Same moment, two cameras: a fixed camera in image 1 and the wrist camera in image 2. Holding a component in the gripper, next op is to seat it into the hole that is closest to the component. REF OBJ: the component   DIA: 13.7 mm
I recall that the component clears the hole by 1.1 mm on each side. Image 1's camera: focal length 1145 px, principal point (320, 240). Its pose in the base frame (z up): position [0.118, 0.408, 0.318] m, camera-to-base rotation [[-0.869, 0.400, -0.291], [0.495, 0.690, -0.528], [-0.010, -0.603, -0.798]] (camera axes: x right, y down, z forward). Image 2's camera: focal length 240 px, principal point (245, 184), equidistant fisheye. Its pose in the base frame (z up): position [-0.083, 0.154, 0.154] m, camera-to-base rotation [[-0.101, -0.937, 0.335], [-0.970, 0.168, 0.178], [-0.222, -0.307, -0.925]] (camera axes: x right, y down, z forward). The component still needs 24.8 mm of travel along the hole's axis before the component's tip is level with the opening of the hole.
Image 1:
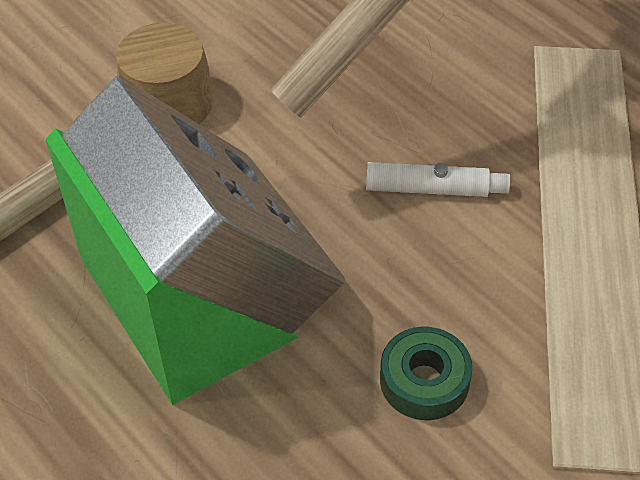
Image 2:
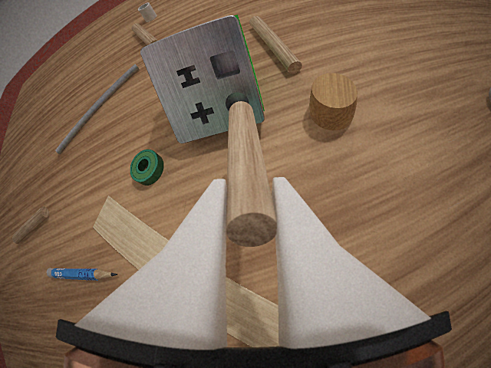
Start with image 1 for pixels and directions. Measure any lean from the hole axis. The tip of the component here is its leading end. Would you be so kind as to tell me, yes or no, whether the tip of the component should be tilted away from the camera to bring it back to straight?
Yes
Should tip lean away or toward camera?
away
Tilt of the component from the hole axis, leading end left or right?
right
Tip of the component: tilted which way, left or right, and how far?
1.8° to the right
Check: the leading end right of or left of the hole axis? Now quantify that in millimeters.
left, 3.9 mm
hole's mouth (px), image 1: (242, 165)
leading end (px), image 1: (285, 103)
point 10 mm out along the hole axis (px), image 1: (262, 144)
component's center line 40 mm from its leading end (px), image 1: (369, 12)
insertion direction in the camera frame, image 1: [-0.70, 0.69, 0.18]
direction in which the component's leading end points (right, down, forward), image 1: [-0.68, 0.72, 0.14]
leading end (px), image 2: (241, 112)
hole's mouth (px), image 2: (237, 103)
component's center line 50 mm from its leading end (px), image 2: (245, 157)
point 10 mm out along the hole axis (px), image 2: (236, 108)
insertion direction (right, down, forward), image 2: [0.00, -0.61, 0.80]
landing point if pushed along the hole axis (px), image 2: (241, 99)
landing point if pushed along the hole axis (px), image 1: (234, 156)
